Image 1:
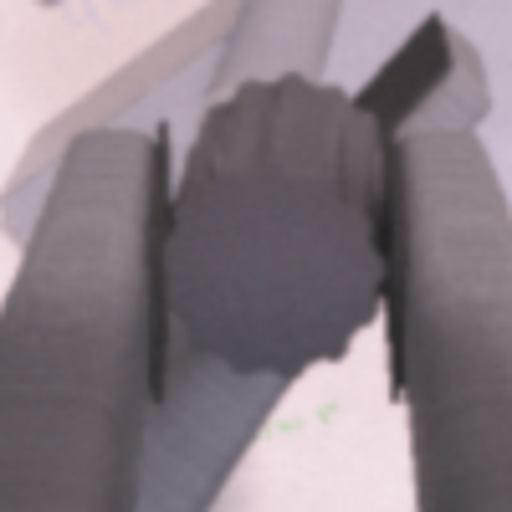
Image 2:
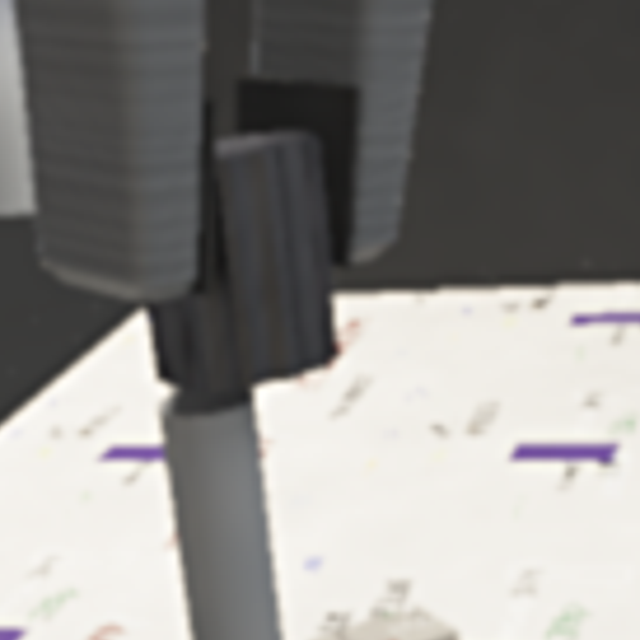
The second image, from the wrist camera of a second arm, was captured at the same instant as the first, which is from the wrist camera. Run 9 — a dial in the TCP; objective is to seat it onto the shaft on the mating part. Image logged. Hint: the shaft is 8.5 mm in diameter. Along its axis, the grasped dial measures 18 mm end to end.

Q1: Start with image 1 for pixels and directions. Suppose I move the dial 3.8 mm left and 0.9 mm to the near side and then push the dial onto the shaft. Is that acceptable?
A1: Not yet. Tilt the dial's tail end 4° to the far side, pivoting on its leading end. Then make that move, and push it straight on.
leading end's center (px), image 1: (289, 170)
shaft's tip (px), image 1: (249, 133)
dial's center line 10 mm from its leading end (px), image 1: (279, 224)
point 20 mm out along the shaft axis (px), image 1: (207, 258)
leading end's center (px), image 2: (247, 368)
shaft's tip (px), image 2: (205, 399)
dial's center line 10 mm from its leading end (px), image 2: (232, 249)
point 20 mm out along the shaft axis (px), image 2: (174, 161)
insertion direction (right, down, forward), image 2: [0.15, 0.91, 0.38]
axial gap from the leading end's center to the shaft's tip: 2.0 mm
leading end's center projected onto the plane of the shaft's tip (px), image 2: (249, 390)
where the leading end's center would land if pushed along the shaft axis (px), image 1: (292, 158)
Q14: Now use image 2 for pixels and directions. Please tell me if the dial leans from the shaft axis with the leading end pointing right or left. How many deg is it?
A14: 0°
